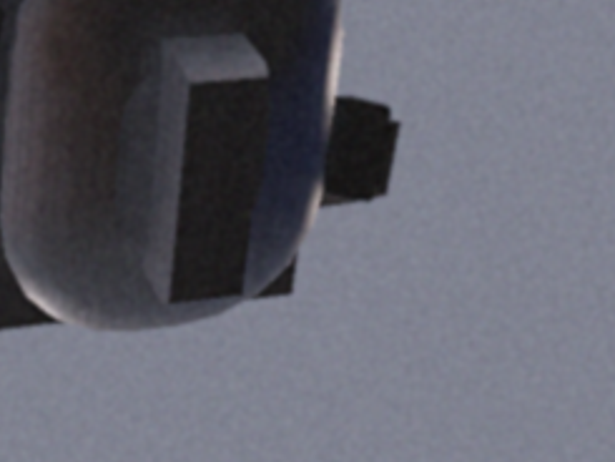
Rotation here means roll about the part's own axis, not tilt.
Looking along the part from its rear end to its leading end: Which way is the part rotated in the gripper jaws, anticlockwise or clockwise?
clockwise
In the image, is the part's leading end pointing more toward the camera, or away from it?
toward
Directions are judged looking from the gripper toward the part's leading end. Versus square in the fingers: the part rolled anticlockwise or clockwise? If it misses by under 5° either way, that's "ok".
clockwise
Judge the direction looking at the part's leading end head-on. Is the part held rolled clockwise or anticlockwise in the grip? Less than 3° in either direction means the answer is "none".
anticlockwise
